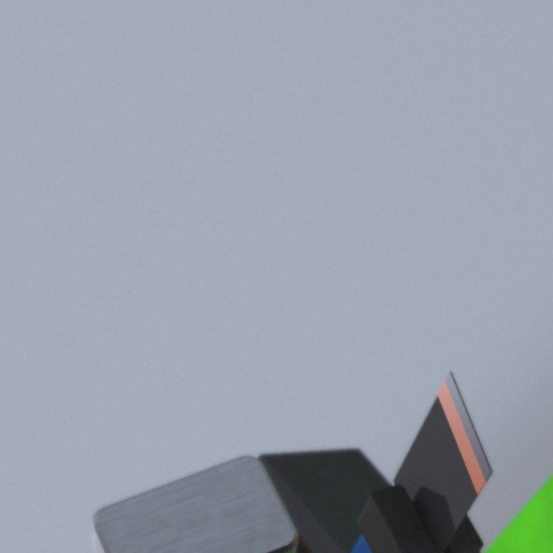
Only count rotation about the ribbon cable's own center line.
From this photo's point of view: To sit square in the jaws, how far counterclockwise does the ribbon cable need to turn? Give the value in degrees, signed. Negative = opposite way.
9
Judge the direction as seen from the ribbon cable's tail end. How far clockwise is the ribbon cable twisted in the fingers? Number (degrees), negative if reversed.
-9
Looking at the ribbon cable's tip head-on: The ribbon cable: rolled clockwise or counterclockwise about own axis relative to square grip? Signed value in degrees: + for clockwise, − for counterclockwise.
9
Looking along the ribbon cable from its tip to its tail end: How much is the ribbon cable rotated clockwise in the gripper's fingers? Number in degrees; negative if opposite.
9
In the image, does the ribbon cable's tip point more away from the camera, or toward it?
Toward
